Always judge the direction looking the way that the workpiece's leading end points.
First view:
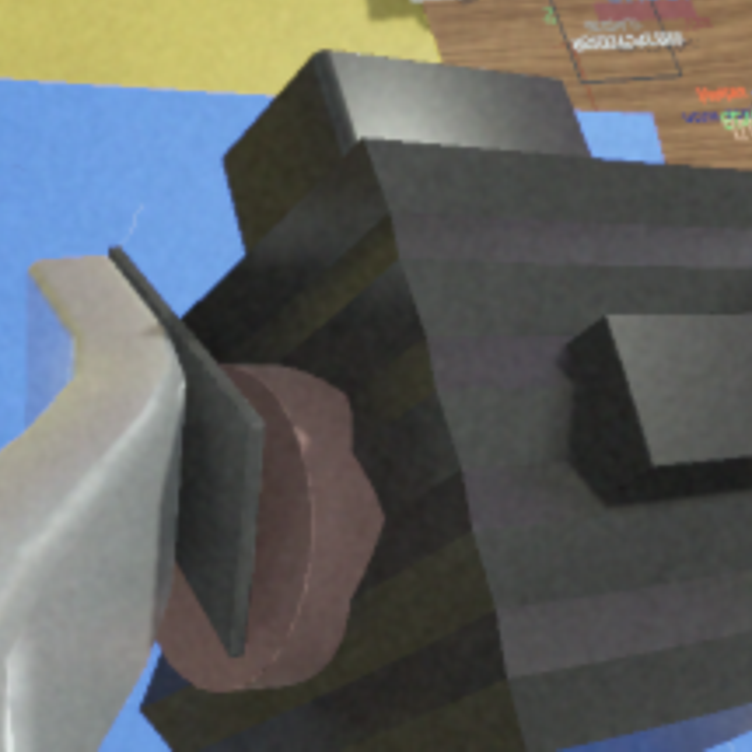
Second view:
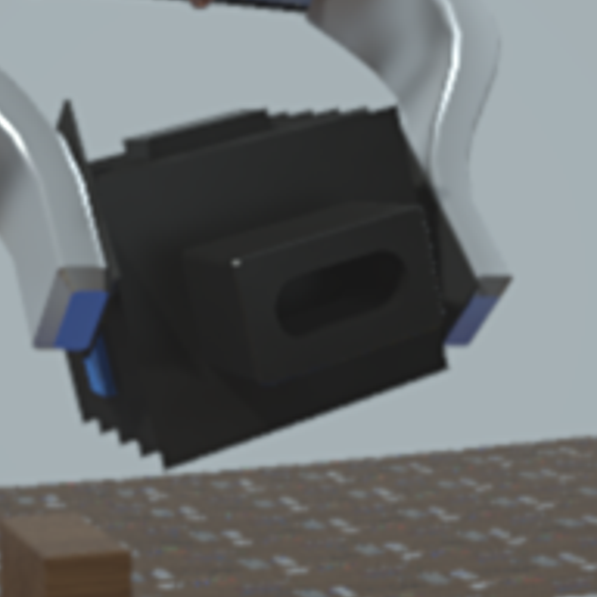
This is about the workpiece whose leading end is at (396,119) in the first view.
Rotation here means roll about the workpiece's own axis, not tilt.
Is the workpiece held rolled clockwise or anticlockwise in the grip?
Clockwise
